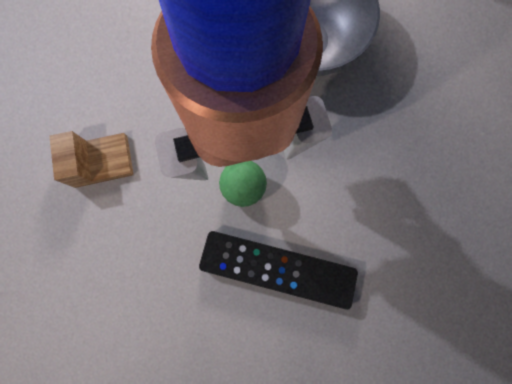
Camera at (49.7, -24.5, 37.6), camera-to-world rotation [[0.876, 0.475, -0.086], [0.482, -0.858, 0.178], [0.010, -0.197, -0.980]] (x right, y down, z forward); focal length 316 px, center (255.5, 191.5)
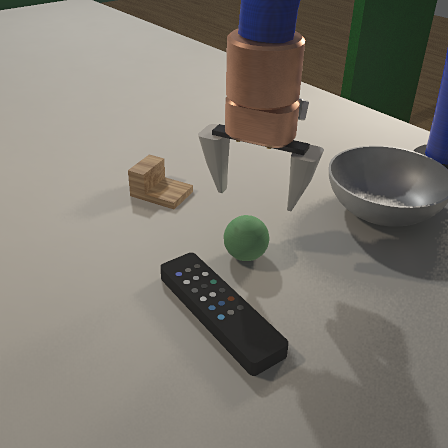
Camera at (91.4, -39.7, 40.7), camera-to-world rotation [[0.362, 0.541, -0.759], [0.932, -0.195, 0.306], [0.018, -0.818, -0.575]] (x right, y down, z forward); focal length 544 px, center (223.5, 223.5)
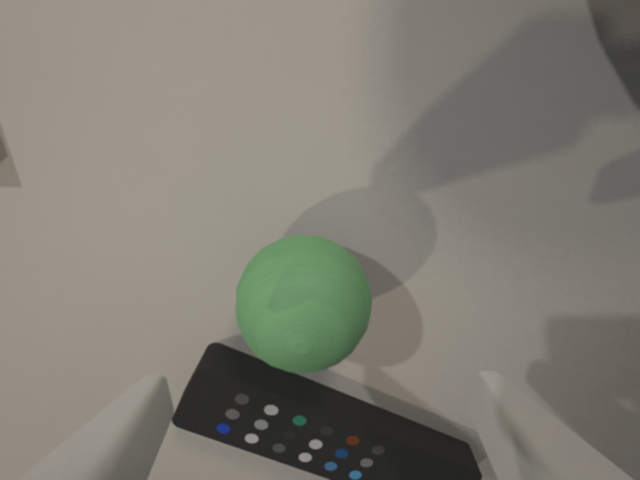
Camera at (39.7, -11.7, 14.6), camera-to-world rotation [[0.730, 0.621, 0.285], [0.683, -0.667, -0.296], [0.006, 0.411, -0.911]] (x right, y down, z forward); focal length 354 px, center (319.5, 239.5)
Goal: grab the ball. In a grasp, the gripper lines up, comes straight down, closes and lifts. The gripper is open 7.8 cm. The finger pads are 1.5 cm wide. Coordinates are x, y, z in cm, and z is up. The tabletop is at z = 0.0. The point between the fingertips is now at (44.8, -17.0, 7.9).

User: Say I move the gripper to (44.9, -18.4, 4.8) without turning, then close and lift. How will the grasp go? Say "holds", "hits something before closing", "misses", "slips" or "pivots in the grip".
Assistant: slips

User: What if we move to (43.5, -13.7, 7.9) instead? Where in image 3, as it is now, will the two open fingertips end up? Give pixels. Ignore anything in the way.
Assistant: (205, 283) and (558, 279)

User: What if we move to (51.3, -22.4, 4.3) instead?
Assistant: (257, 466) and (431, 464)

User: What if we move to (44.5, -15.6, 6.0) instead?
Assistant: (212, 309) and (478, 306)

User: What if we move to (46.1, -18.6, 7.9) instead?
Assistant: (177, 445) and (453, 442)
